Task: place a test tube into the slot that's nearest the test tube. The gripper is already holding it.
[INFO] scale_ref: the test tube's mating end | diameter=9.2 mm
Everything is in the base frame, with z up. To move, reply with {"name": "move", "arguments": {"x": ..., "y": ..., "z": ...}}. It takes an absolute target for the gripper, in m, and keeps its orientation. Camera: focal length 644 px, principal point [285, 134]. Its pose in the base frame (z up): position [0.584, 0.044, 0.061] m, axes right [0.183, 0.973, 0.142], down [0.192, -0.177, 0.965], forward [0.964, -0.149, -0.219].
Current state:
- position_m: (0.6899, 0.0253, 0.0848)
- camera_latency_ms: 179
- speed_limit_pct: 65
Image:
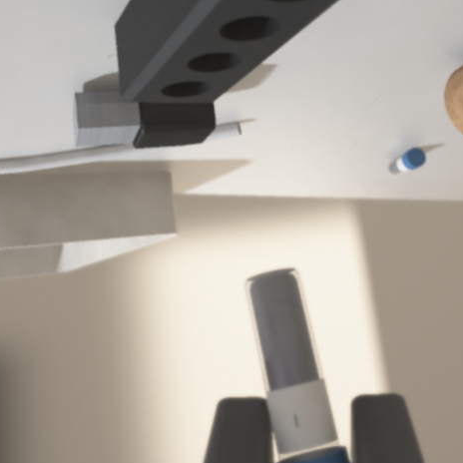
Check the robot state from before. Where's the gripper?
(0.6899, 0.0253, 0.0848)
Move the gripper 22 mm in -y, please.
{"name": "move", "arguments": {"x": 0.6899, "y": 0.0033, "z": 0.0848}}
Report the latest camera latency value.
179 ms
